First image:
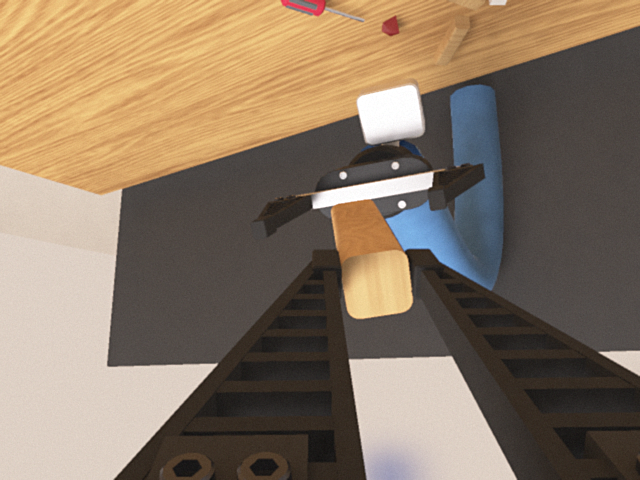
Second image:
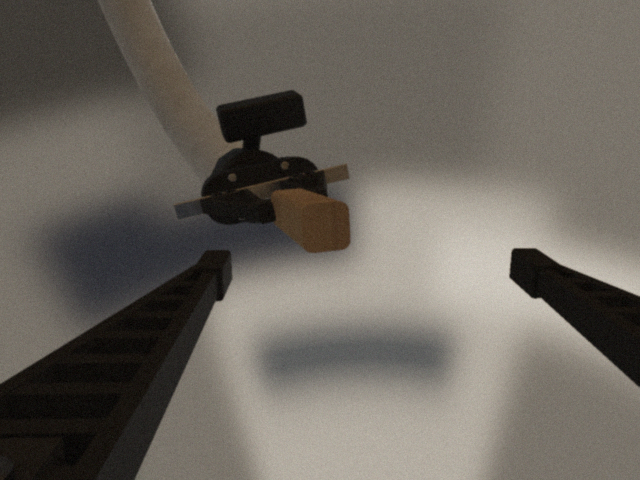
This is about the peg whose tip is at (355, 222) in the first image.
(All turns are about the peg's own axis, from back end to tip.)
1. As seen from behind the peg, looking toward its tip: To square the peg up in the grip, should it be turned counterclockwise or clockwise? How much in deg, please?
Clockwise, 9°
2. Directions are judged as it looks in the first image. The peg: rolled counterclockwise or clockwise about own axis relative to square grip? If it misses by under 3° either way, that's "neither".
Counterclockwise
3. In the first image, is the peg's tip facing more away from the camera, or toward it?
Away
